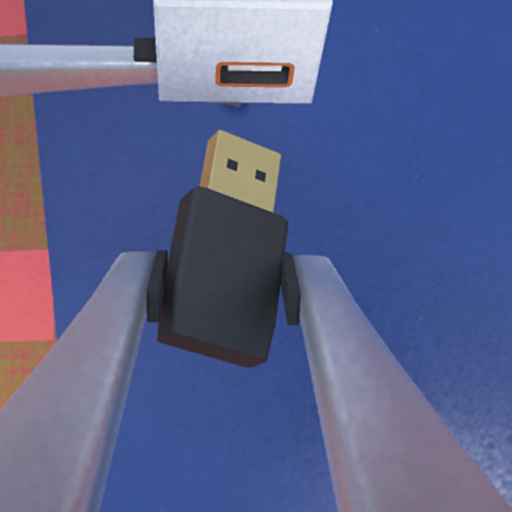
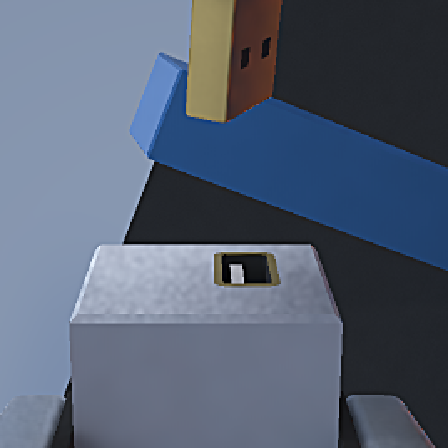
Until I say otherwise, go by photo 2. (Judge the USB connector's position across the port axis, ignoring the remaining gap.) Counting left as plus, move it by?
-2 mm

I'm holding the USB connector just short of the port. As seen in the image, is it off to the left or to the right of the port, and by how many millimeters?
To the left, 2 mm

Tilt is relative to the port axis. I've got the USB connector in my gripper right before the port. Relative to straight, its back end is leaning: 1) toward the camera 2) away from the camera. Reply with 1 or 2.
1

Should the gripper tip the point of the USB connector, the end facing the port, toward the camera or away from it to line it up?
Toward the camera

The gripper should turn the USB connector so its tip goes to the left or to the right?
So the tip goes to the right.

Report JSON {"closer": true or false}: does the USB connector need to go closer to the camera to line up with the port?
{"closer": false}

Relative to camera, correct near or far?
Far

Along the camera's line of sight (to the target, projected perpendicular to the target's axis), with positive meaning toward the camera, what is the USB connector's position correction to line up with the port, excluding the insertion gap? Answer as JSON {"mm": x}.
{"mm": -2}
